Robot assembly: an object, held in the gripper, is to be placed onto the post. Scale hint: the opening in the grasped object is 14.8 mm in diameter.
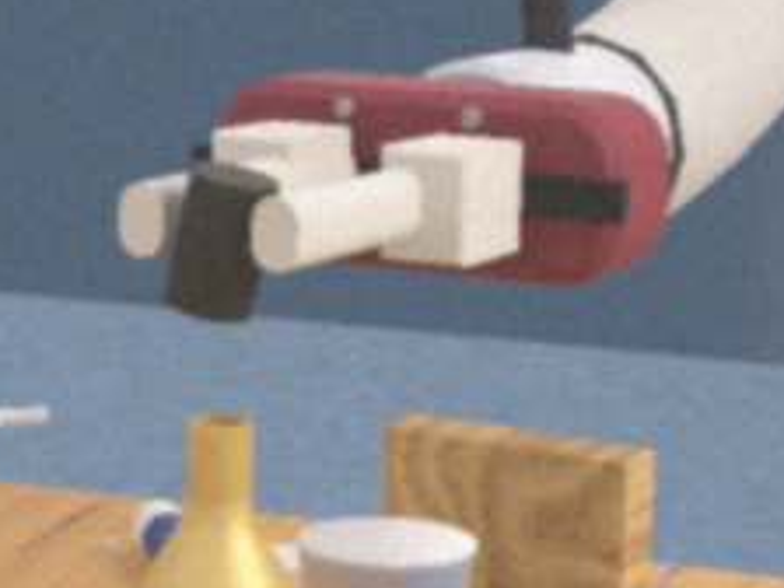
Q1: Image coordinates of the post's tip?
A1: (220, 421)
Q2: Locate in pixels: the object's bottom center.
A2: (206, 307)
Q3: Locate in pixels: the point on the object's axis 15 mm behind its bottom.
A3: (221, 241)
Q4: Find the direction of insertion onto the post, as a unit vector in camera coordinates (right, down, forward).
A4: [-0.02, 0.99, 0.14]
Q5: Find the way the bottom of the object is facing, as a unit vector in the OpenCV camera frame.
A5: [-0.21, 0.95, 0.24]
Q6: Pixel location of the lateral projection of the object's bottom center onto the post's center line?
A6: (223, 313)
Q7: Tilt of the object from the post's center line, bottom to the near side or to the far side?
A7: far side
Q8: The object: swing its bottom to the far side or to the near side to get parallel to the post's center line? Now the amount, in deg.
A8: 6 degrees to the near side
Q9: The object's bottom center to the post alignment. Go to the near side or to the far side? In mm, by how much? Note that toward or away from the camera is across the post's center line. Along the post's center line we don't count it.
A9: Hard to tell from this view: probably between 12.0 mm to the near side and 2.0 mm to the far side. A closer look or another angle would help.
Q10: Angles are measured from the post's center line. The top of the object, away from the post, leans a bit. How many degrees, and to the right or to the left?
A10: 11° to the right
